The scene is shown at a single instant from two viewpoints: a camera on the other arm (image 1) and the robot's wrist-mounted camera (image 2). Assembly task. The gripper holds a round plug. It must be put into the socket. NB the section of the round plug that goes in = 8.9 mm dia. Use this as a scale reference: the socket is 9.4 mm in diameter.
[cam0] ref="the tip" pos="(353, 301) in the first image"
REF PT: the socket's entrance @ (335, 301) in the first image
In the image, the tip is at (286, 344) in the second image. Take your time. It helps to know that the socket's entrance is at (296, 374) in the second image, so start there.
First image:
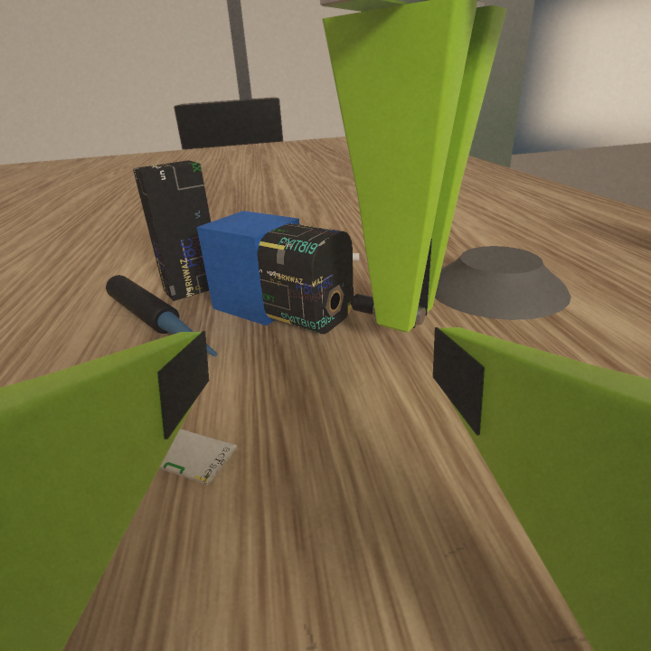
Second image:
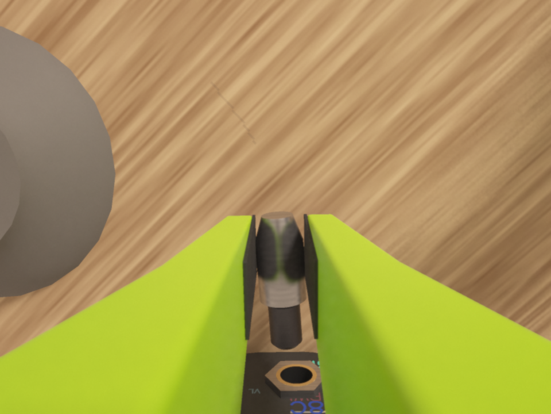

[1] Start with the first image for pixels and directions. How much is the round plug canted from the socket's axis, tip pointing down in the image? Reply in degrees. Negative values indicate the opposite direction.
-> 2
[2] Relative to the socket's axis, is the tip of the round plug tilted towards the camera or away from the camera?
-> towards
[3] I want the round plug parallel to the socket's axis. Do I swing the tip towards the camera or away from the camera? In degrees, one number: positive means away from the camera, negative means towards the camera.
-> 3
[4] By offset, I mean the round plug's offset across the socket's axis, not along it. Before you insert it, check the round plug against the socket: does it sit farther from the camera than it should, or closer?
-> Farther
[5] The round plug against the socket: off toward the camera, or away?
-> away
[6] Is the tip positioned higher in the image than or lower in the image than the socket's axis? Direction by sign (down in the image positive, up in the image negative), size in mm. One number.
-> -2
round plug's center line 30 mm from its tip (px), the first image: (407, 313)
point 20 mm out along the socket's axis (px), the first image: (367, 309)
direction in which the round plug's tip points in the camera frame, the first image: [-0.85, -0.21, 0.49]
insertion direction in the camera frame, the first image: [-0.81, -0.24, 0.53]
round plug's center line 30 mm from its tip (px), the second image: (279, 242)
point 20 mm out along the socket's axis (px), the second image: (295, 310)
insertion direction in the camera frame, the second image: [0.02, 0.98, 0.21]
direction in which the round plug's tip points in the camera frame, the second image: [0.07, 0.97, 0.21]
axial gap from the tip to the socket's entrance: 10 mm
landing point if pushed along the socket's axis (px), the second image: (287, 376)
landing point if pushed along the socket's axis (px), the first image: (337, 297)
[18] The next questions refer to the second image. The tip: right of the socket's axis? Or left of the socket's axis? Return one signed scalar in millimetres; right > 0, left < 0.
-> -3
